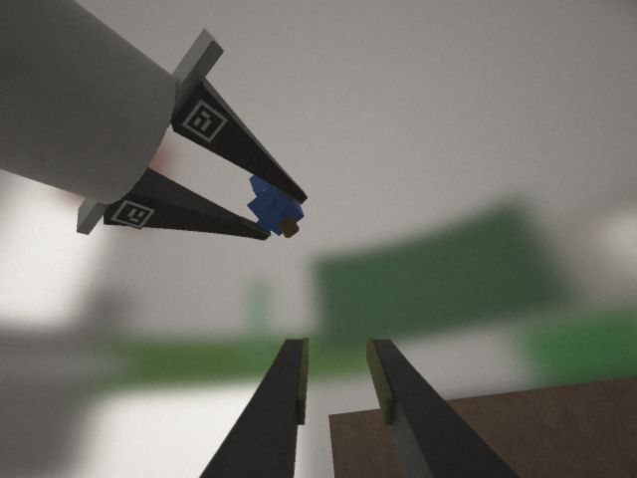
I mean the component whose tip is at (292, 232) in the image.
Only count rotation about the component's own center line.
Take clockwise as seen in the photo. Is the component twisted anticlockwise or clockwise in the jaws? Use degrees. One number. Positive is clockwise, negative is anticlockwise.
11
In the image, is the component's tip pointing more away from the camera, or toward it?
Toward
